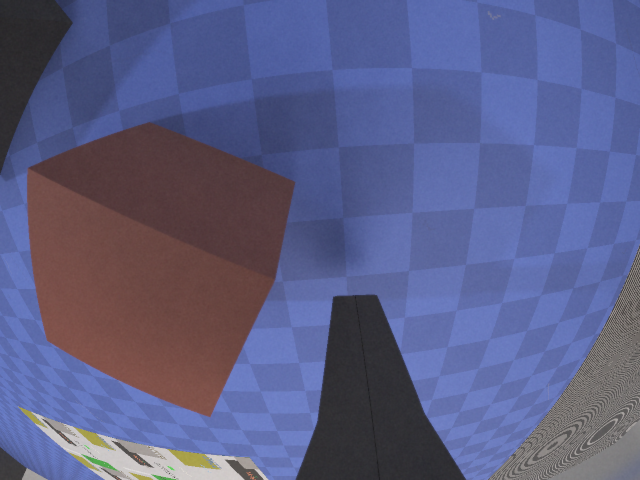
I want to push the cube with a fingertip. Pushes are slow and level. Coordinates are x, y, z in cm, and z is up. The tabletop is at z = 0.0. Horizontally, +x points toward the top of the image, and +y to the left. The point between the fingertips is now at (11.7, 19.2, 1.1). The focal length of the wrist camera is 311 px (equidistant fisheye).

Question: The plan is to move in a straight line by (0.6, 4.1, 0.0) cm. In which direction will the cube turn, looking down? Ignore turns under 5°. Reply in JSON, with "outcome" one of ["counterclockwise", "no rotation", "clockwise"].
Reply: {"outcome": "clockwise"}
